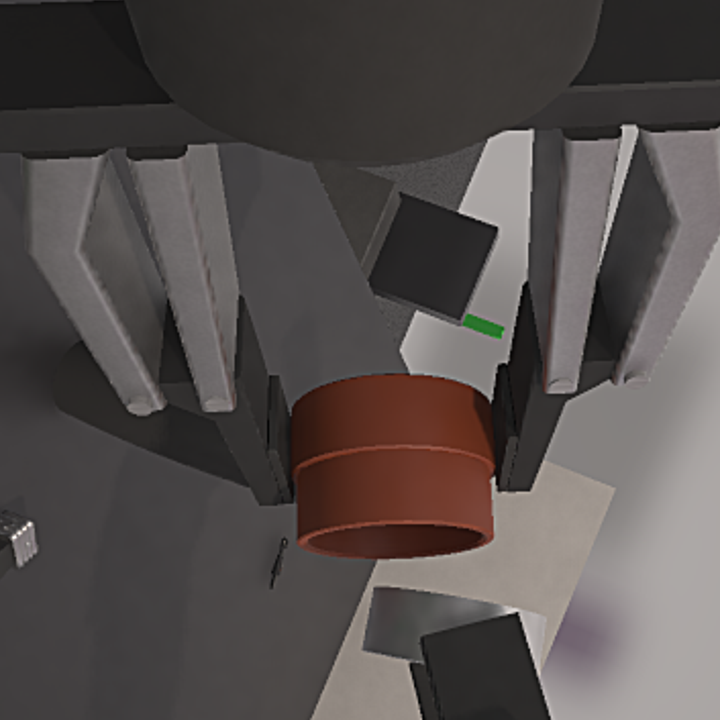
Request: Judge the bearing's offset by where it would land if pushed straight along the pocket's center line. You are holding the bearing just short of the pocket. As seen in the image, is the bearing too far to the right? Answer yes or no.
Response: Yes
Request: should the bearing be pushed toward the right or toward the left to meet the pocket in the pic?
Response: toward the left
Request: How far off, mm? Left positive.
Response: -15 mm
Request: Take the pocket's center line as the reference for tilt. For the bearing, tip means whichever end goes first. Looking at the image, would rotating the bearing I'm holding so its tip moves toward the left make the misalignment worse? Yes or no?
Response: No
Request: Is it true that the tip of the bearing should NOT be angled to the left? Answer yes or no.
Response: no
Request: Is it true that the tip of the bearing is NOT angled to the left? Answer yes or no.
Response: yes
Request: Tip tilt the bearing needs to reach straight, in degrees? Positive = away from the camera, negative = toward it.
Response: +3°
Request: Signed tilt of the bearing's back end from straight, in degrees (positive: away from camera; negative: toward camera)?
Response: +3°
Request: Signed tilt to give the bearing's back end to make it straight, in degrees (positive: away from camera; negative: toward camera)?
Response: -3°
